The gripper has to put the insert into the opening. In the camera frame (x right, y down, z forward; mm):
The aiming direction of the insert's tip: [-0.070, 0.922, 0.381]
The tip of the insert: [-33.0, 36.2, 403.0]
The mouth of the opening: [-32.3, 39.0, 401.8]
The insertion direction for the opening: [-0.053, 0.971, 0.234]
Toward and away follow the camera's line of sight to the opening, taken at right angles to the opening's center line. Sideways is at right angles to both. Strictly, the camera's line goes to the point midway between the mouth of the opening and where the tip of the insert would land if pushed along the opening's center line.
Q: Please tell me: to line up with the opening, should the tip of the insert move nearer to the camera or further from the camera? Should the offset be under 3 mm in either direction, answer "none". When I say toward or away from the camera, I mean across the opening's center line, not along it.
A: none
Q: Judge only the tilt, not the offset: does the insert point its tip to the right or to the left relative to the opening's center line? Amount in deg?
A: 0°
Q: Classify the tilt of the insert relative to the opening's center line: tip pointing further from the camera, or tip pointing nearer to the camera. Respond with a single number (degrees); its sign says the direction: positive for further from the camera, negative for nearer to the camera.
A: 9
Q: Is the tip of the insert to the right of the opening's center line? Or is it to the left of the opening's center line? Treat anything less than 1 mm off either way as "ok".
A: ok
